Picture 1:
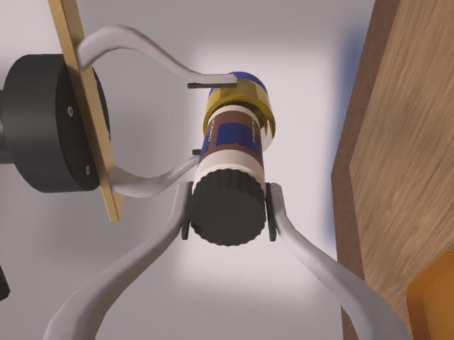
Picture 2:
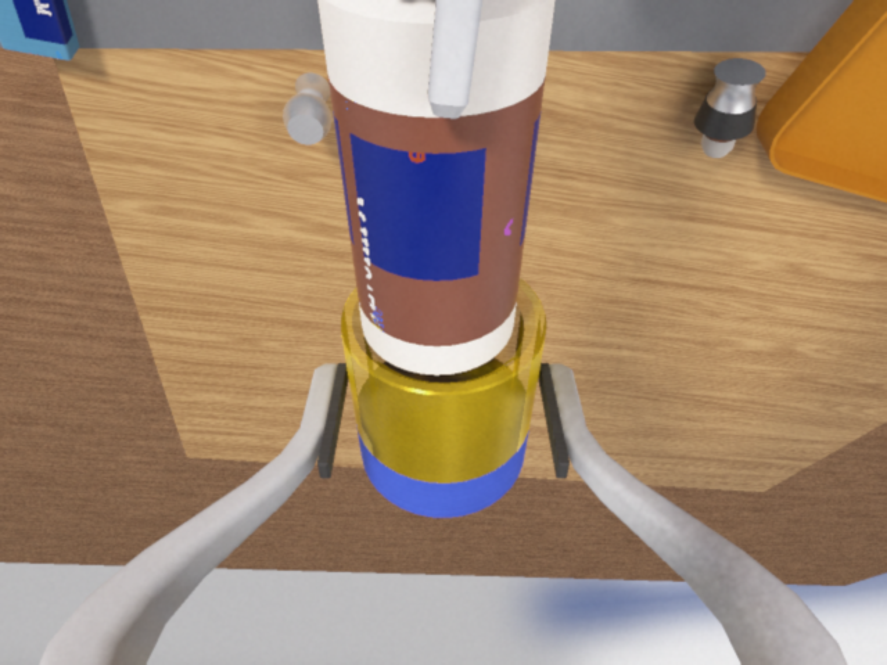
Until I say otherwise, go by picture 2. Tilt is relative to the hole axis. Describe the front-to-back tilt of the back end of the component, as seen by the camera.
Leaning toward the camera

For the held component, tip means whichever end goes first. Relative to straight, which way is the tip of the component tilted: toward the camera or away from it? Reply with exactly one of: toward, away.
away

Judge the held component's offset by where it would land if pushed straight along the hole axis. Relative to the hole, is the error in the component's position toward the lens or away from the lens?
Toward the lens

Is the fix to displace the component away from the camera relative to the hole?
Yes

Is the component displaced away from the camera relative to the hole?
No

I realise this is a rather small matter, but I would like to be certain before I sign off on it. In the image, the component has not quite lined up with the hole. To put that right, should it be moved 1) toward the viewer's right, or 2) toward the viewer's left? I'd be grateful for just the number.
1
